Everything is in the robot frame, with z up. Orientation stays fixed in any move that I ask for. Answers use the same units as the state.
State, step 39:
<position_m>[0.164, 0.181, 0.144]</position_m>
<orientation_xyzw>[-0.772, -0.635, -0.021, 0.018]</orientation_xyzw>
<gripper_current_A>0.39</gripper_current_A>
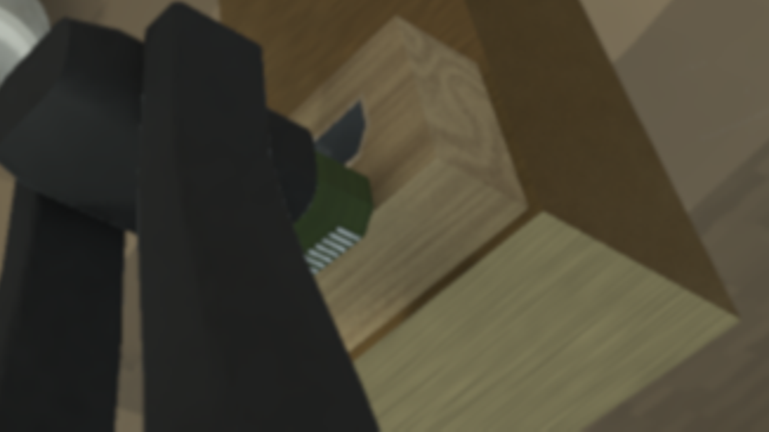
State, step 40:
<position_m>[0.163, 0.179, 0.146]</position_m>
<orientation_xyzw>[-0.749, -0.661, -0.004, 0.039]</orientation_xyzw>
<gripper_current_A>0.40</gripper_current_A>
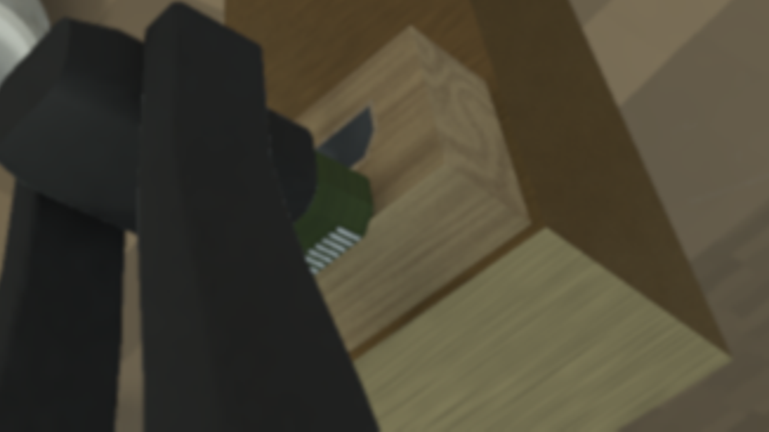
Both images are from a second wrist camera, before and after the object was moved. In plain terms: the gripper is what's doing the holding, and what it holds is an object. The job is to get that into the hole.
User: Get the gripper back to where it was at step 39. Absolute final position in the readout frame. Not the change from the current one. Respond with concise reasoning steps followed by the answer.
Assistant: Now at [0.163, 0.179, 0.146]
Move by [0.001, 0.002, -0.002]
x: 0.163 + 0.001 = 0.164
y: 0.179 + 0.002 = 0.181
z: 0.146 - 0.002 = 0.144
So: [0.164, 0.181, 0.144]
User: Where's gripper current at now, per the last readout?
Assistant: 0.40 A
